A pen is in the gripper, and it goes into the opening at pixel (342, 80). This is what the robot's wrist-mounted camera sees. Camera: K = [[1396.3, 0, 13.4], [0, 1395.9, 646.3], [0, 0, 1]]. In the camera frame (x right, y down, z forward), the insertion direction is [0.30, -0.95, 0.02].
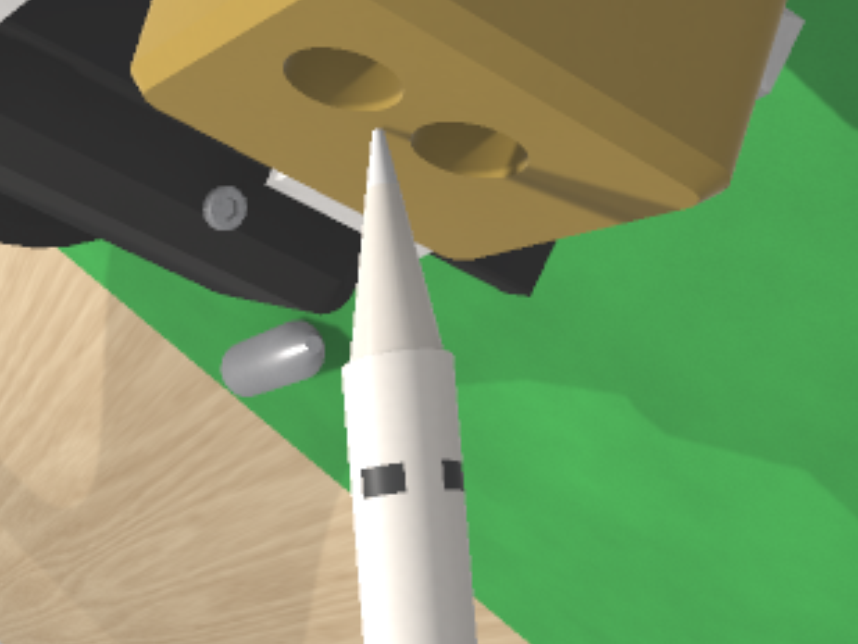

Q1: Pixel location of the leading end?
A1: [378, 130]

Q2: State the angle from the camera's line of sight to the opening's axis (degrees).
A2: 64

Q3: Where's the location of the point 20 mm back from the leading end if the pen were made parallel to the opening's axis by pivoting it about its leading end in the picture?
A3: [291, 405]

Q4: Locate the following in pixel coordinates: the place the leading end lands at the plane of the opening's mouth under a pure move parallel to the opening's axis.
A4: [379, 126]

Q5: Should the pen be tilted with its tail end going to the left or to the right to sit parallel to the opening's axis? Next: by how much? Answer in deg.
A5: 22° left

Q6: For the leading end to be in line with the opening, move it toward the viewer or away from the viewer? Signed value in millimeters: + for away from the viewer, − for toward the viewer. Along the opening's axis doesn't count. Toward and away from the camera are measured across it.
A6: -5.2

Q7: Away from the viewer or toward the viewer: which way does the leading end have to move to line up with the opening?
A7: Toward

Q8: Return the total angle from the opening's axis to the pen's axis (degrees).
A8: 22
